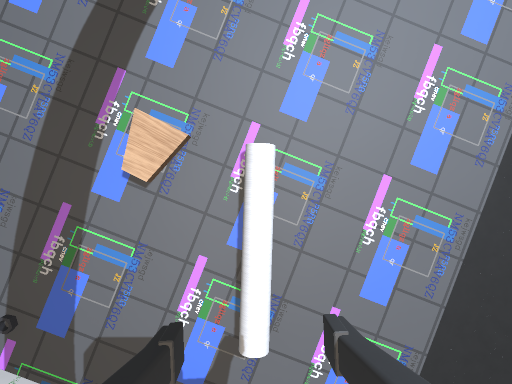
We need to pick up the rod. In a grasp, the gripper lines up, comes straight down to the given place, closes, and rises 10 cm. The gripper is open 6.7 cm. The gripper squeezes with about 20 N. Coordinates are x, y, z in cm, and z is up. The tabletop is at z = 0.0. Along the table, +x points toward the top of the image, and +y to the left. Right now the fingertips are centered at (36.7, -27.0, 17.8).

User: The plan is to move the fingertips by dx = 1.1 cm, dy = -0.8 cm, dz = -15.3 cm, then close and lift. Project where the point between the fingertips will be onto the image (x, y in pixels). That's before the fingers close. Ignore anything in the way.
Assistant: (258, 252)

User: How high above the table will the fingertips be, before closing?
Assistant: 2.6 cm

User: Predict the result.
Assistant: It slips out of the fingers as they lift.

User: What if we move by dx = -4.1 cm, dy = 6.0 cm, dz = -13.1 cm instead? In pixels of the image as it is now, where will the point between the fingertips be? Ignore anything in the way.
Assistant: (186, 313)

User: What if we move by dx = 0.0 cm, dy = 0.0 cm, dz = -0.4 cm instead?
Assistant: (254, 333)

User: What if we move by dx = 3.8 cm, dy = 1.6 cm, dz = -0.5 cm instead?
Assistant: (222, 255)

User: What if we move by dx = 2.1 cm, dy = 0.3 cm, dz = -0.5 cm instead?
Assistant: (248, 289)
